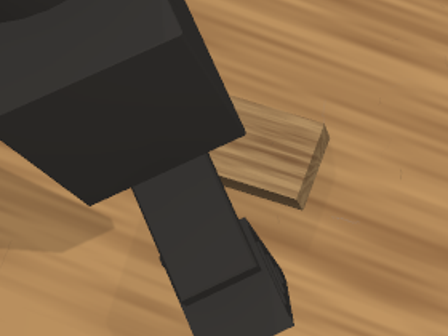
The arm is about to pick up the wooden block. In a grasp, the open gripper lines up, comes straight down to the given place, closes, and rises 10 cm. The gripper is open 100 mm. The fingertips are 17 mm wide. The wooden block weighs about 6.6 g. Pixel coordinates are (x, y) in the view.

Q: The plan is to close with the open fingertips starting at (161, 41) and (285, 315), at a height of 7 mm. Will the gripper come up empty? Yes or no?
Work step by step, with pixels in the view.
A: Way in: clear.
The fingers overlap it by 7 mm from their tips.
They meet a corner or a slope.
That's too steep for friction to hold.
Answer: Yes
